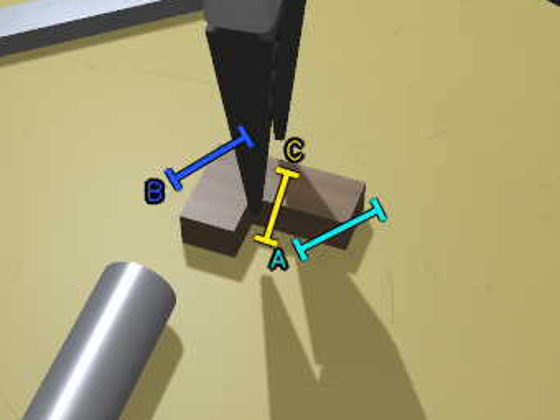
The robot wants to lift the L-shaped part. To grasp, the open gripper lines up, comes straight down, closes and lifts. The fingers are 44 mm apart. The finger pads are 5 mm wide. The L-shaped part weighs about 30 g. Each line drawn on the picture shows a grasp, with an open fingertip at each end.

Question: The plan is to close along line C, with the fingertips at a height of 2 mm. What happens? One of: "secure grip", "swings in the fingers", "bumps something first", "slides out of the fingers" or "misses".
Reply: secure grip
